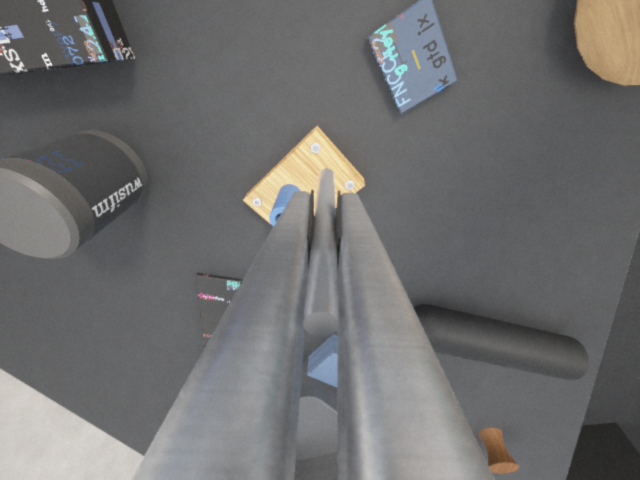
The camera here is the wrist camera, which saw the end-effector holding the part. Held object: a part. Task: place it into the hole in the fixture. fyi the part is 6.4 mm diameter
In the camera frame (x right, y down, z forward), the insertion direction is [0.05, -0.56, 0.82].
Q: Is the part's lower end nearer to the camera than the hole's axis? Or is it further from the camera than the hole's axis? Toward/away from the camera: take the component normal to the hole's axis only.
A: nearer
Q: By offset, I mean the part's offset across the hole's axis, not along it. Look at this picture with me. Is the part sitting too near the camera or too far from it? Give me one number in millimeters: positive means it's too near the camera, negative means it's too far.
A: +24.8 mm
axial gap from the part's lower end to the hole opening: 0.3 mm
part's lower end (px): (326, 175)
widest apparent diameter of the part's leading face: 16 px
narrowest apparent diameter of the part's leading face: 15 px
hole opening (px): (282, 219)
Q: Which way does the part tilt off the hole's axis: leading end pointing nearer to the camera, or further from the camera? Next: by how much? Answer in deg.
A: 2.0 deg further
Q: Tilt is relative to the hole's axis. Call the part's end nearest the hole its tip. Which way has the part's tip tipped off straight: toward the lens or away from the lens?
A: Away from the lens, by 2.0°.
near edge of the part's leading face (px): (328, 168)
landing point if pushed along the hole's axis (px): (326, 175)
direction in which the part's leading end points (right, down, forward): [0.03, -0.54, 0.84]
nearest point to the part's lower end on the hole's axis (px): (282, 220)
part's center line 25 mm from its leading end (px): (325, 202)
